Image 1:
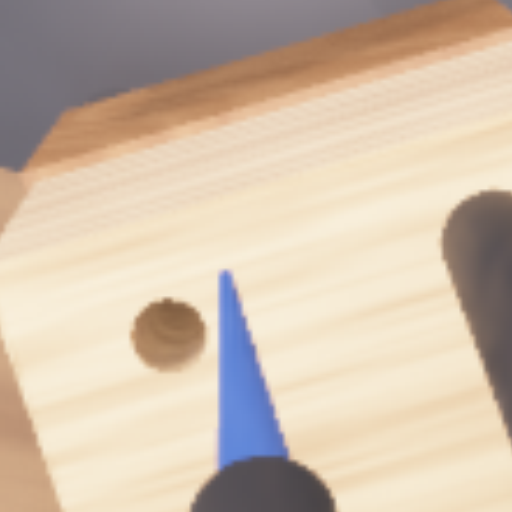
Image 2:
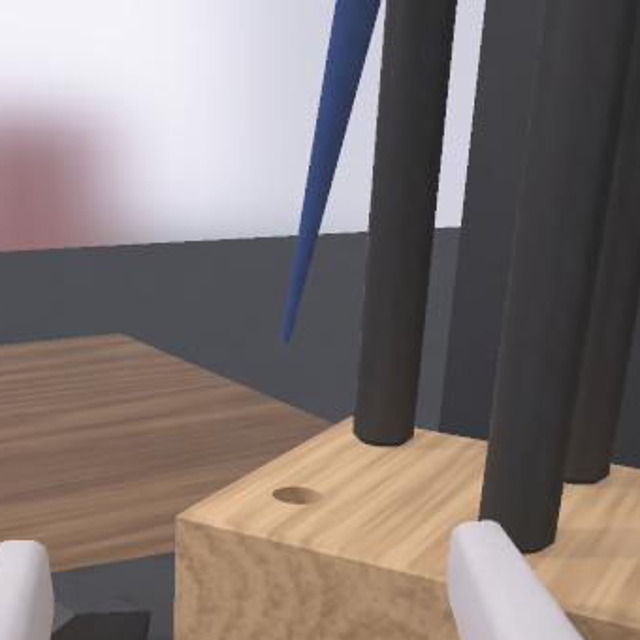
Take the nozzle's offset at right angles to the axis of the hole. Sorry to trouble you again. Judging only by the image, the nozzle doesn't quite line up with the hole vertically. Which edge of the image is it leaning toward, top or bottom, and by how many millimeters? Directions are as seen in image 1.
Top, 7.9 mm

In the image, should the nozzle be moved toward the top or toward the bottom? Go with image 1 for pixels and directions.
Bottom

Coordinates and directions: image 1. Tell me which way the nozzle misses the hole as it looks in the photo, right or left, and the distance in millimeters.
Right, 5.1 millimeters

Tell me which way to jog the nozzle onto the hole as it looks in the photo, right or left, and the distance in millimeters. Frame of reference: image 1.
Left, 5.1 millimeters

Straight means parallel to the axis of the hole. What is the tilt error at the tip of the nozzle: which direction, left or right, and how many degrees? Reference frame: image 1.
Left, 4°

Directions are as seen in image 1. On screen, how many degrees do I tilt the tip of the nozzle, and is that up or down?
9°, down

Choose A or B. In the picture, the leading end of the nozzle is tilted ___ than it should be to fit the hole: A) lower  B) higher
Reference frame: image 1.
B
